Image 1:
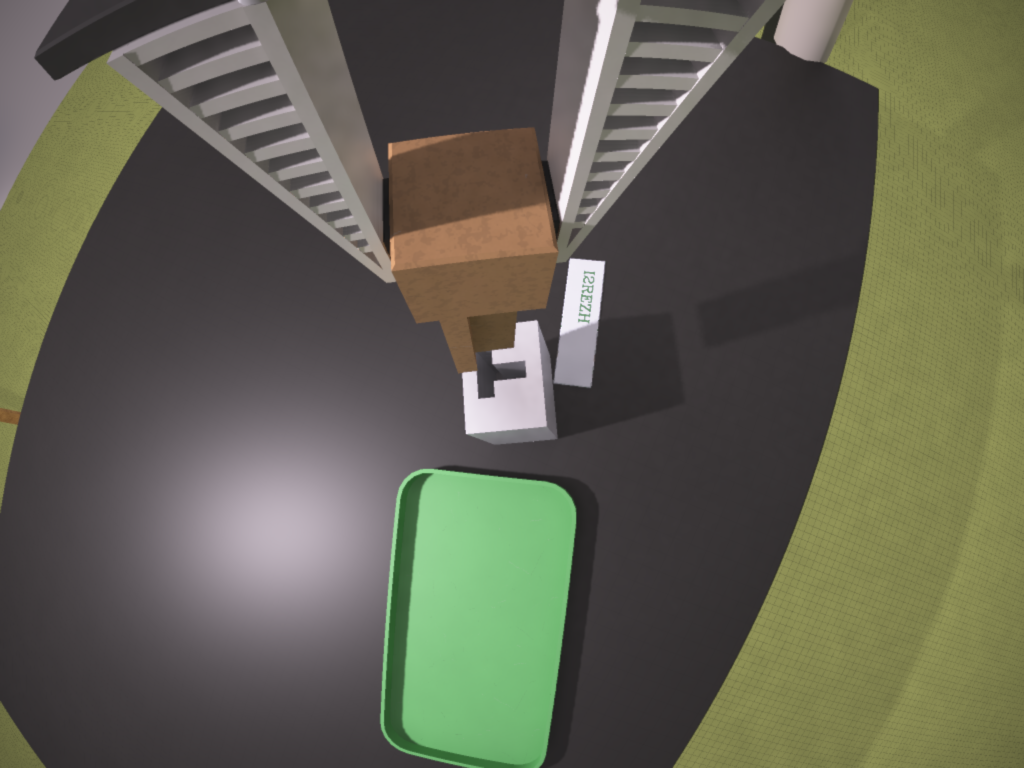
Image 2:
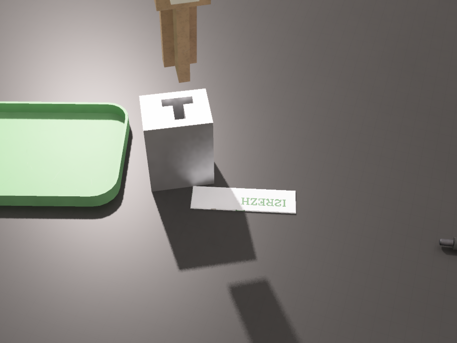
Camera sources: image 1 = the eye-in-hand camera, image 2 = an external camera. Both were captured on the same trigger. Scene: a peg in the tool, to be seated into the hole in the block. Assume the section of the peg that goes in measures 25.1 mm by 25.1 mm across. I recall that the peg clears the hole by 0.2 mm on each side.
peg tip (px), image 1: (484, 341)
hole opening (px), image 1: (501, 371)
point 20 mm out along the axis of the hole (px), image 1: (493, 362)
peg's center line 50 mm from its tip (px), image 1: (479, 298)
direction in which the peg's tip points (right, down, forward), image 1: [-0.03, 0.21, 0.98]
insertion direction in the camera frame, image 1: [0.16, 0.18, 0.97]
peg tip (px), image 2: (181, 69)
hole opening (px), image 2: (178, 108)
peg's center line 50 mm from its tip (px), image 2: (180, 21)
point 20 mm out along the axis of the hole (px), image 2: (177, 89)
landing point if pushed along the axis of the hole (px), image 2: (184, 108)
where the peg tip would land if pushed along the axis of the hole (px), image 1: (500, 363)

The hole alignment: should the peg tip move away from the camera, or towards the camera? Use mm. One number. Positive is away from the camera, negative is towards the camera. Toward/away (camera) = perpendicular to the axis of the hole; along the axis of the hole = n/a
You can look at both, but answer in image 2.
-0.1

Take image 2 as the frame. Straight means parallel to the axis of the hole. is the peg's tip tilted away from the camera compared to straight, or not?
yes

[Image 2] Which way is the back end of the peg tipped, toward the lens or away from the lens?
Toward the lens

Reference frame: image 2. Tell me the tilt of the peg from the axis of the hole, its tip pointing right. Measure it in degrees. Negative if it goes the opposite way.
-1

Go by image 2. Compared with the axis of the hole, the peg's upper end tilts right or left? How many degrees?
right, 1 degree

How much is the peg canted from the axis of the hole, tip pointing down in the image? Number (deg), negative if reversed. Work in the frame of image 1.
+1

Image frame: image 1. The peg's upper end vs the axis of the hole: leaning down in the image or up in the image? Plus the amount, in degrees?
up, 1 degree

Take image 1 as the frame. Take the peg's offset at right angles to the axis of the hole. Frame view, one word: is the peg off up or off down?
up

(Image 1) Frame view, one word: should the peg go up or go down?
down

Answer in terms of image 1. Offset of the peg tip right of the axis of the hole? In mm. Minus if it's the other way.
-0.1
